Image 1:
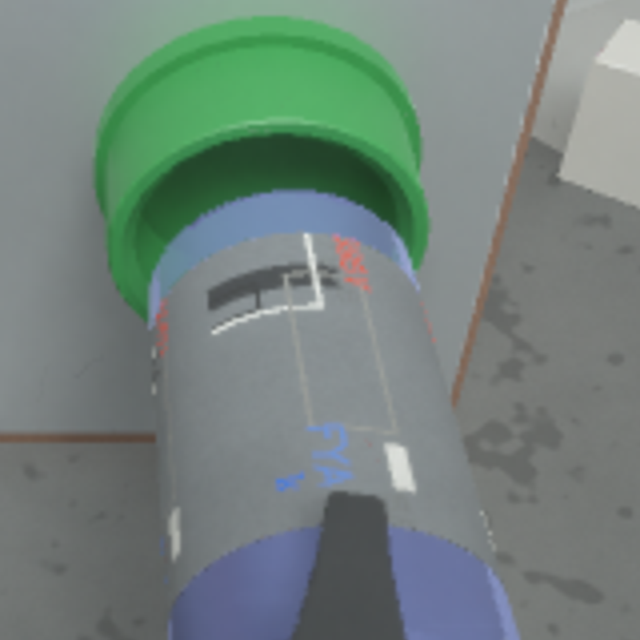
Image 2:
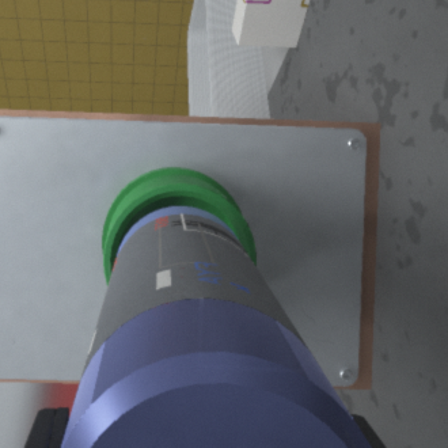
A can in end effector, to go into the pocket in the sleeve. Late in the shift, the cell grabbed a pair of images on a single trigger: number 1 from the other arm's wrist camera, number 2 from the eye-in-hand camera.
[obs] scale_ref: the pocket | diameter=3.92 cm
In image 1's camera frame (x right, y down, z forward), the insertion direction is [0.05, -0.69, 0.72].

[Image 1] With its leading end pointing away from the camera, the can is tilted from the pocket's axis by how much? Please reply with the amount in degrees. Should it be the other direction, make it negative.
3

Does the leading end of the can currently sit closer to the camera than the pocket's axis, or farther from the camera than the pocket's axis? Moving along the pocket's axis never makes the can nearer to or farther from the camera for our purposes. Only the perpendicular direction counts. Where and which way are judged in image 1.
closer

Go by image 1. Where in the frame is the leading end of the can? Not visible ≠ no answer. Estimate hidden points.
[277, 285]

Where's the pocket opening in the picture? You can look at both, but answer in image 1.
[265, 249]

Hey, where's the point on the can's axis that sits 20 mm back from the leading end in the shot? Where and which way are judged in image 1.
[294, 385]

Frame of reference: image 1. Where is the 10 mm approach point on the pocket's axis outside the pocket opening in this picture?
[272, 296]

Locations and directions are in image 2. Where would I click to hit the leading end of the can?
[180, 269]

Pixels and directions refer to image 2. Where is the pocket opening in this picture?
[180, 260]

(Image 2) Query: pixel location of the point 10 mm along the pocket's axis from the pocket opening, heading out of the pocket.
[184, 273]

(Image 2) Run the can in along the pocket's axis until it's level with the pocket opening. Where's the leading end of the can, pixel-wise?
[177, 258]

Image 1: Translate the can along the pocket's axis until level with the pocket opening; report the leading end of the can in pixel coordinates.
[271, 244]
